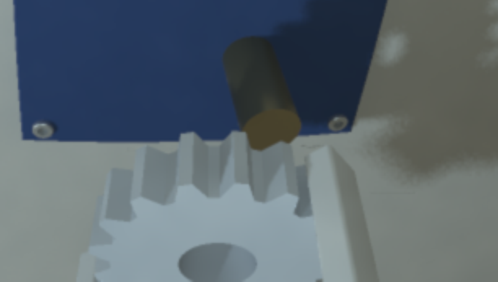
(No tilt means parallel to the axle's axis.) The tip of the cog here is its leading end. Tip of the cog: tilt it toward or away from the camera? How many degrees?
Toward, 3.7°
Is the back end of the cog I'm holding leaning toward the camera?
Yes.
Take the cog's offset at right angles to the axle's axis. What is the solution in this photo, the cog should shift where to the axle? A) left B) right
B
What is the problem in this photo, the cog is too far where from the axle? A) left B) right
A
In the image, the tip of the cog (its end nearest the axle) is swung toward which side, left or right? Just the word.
right
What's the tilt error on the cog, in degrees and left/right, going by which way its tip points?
7.8° right
